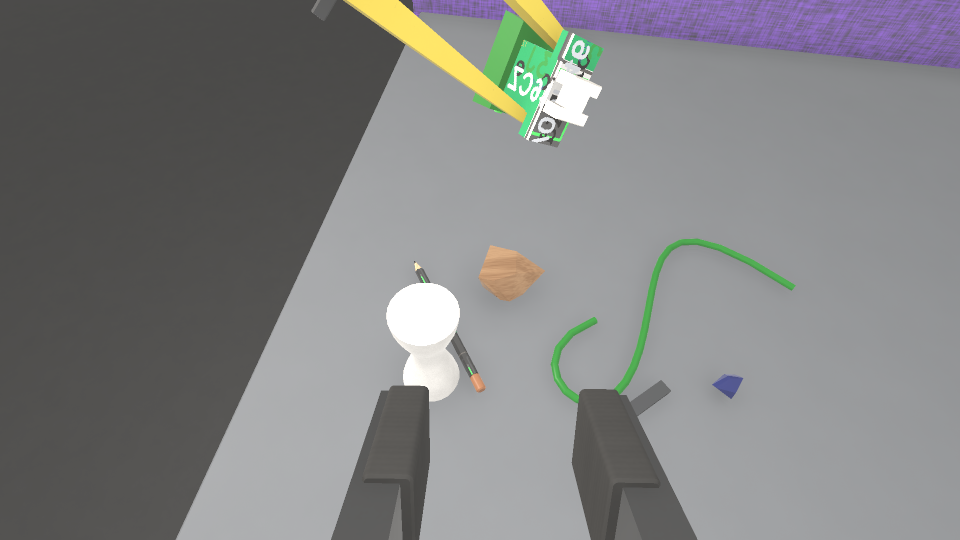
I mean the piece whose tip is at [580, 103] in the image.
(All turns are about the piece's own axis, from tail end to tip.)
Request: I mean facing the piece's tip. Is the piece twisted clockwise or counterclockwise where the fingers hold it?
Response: counterclockwise
